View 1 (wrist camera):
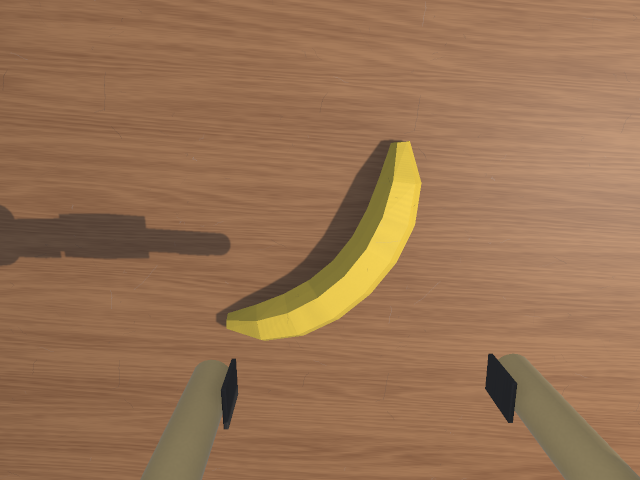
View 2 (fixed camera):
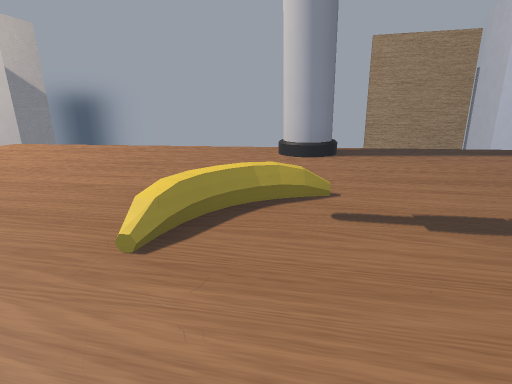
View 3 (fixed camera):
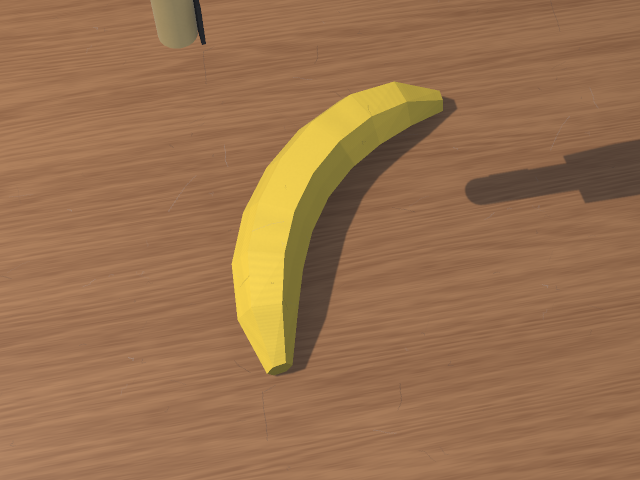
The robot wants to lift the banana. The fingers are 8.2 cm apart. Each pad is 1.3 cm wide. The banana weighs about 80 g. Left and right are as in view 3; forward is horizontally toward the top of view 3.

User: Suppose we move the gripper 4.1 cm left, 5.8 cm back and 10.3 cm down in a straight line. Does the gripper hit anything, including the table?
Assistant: No
